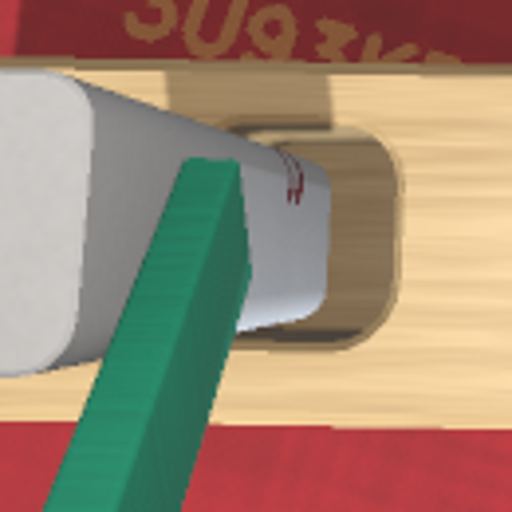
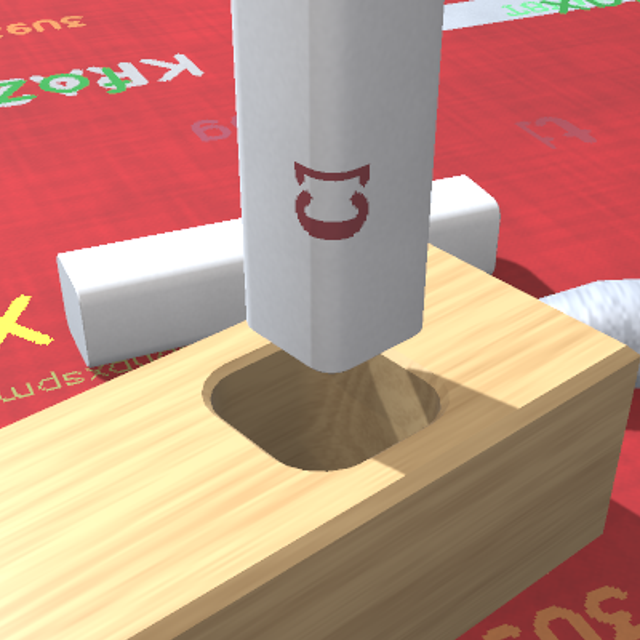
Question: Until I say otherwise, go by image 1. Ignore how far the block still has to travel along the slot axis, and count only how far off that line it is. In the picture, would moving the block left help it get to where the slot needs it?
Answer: No
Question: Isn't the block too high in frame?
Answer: No
